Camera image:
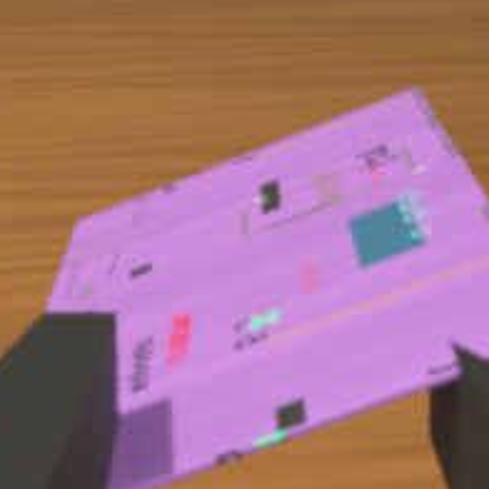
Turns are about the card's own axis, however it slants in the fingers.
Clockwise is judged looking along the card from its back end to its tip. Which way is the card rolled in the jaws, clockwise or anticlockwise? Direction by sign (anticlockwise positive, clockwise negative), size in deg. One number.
+22

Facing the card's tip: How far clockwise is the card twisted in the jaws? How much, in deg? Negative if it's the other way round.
+22

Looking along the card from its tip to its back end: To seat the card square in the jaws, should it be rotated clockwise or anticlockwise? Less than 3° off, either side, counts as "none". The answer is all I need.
Anticlockwise

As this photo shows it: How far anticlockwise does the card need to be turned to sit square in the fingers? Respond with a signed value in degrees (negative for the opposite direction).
-22
